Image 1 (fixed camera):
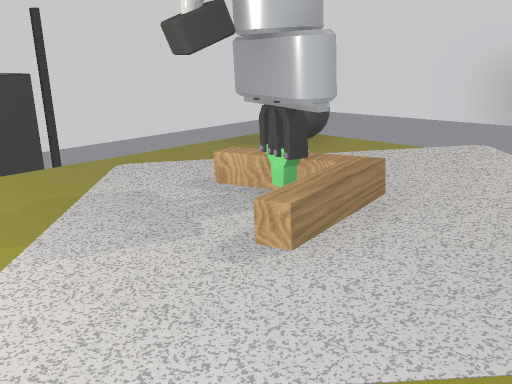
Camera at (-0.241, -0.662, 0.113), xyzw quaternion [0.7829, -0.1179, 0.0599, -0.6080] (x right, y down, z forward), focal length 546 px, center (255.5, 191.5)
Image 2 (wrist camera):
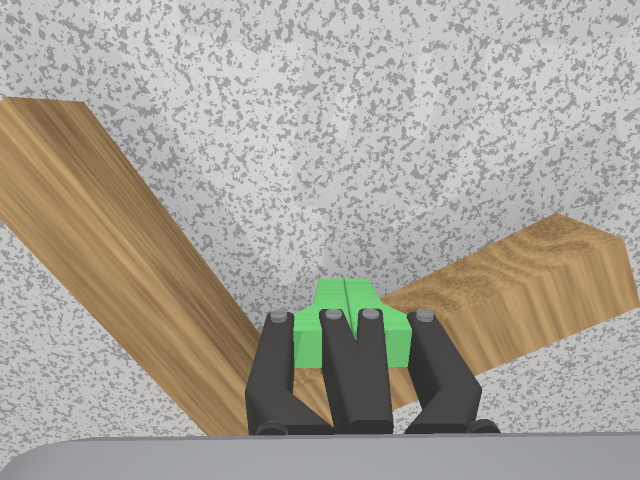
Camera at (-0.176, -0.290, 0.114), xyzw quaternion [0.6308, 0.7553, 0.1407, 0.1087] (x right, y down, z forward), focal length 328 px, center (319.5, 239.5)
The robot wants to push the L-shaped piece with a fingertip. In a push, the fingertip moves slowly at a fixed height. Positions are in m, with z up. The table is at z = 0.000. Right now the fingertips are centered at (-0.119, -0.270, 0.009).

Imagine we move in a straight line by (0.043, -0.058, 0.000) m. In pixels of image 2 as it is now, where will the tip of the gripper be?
(176, 364)

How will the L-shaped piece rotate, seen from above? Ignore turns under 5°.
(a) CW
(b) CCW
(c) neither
c
